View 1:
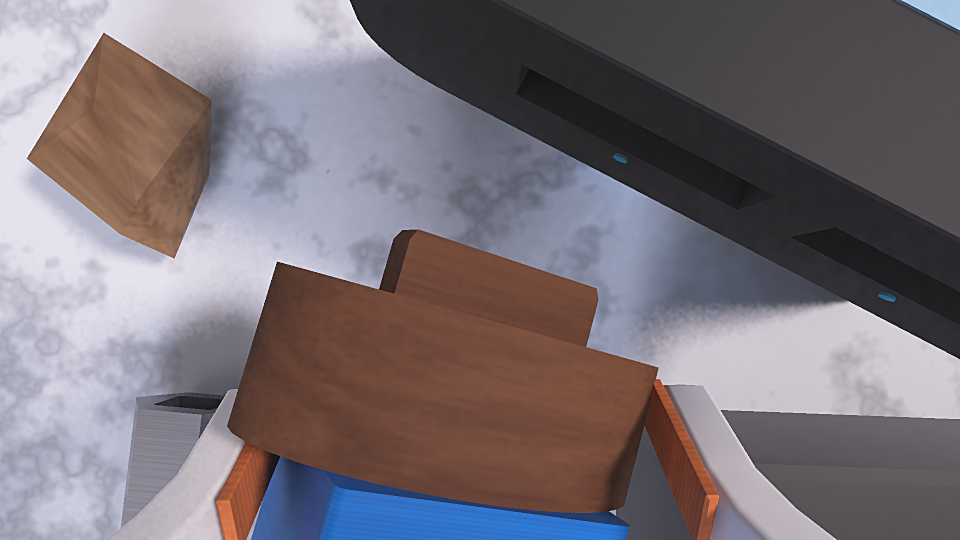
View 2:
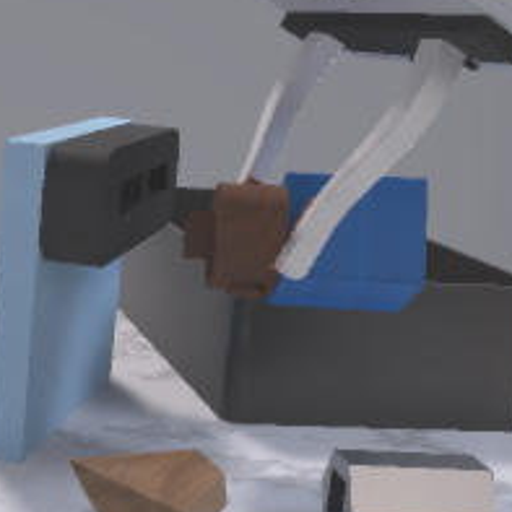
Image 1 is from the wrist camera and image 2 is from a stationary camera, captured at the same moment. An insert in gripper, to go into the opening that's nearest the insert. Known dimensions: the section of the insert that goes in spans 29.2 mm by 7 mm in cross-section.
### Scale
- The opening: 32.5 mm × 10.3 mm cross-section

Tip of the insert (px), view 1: x=502, y=260
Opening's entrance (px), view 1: x=636, y=141
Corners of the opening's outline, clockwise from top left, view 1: x=521, y=64, x=776, y=196, x=737, y=209, x=515, y=94
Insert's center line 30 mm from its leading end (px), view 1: x=443, y=476
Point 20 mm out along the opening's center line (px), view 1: x=561, y=287
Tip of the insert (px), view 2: x=185, y=235
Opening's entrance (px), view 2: x=132, y=193
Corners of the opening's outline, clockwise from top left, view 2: x=121, y=182, x=144, y=172, x=141, y=203, x=118, y=215
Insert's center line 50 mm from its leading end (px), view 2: x=349, y=244
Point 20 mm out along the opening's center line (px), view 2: x=194, y=199
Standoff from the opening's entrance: 19.6 mm
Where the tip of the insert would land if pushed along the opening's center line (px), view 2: x=123, y=228
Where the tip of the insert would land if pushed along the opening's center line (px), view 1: x=568, y=135
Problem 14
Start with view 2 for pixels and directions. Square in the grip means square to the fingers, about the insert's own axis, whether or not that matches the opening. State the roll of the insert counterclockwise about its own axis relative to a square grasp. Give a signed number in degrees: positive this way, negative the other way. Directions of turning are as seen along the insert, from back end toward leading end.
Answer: -25
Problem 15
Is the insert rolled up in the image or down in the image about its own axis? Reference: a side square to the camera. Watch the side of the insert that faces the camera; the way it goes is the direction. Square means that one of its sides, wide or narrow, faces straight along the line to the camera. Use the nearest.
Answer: Up
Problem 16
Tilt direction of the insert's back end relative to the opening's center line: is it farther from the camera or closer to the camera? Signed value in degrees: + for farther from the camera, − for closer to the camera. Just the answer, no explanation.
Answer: +12
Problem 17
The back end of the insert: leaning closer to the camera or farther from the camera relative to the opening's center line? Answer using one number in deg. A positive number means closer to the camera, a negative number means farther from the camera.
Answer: -12
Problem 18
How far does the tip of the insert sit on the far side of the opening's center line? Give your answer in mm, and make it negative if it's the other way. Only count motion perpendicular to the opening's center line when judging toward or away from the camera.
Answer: -6.1
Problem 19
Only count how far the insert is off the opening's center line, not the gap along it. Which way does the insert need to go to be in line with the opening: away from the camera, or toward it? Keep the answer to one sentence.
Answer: It needs to go away from the camera.
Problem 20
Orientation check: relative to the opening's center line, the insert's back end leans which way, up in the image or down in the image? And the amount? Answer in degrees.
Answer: Up, 3°
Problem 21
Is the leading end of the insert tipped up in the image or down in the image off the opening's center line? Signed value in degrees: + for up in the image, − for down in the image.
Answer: -3
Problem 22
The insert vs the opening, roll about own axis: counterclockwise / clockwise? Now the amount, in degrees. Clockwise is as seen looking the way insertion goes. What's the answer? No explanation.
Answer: Clockwise, 25°
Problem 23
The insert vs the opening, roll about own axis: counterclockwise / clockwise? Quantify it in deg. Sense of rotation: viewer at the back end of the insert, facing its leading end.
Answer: Clockwise, 25°
